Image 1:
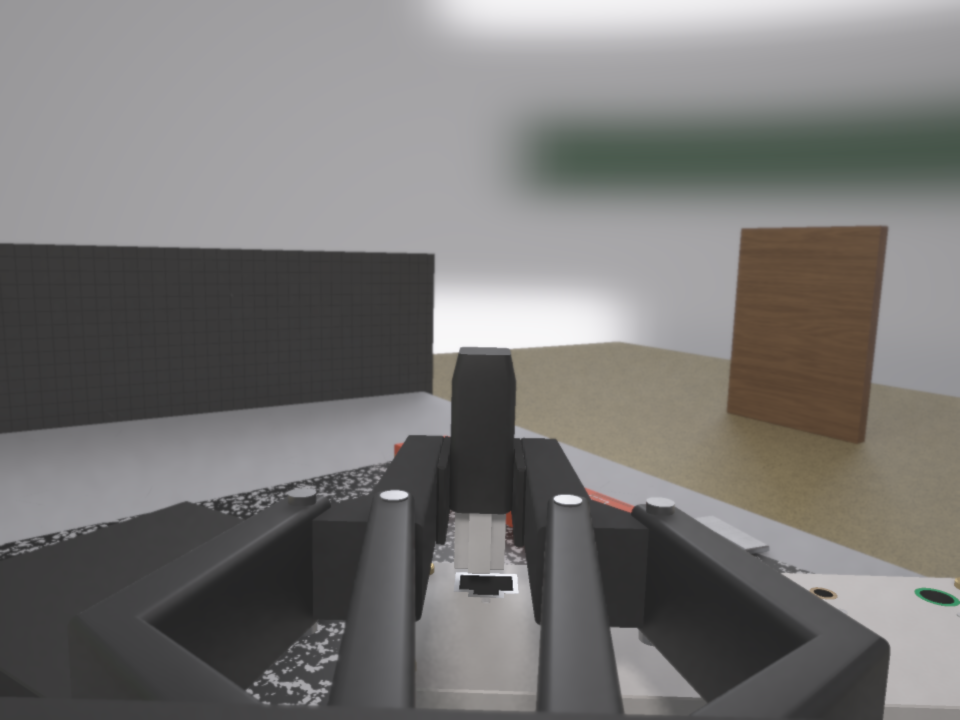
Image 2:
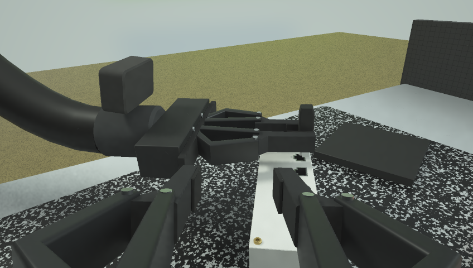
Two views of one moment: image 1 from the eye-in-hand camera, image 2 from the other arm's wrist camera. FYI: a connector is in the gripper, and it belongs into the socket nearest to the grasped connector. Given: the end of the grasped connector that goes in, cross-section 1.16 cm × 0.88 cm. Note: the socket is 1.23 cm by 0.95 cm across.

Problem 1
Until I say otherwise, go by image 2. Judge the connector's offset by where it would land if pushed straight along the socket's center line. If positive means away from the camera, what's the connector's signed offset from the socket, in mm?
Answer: +2 mm
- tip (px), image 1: (479, 563)
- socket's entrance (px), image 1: (486, 582)
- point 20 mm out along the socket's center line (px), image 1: (488, 499)
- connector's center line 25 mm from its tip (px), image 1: (481, 461)
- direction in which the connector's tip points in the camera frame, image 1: [-0.03, 0.98, 0.17]
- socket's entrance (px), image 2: (300, 157)
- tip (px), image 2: (304, 154)
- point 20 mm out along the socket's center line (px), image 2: (301, 139)
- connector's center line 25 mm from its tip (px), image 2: (305, 131)
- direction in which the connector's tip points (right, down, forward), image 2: [0.07, 0.90, 0.43]
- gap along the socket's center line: 3 mm
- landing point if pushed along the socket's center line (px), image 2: (304, 156)
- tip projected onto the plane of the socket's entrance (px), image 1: (478, 573)
